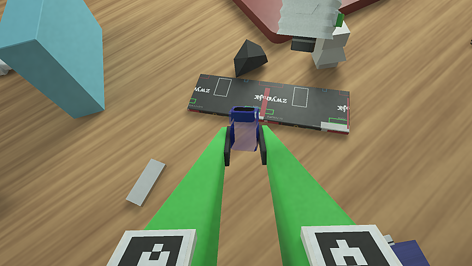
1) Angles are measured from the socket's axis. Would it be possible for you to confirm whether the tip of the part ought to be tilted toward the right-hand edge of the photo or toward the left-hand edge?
It ought to be tilted toward the right-hand edge.

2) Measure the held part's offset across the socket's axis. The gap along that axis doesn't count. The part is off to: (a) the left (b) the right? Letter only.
b

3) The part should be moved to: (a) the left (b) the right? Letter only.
a
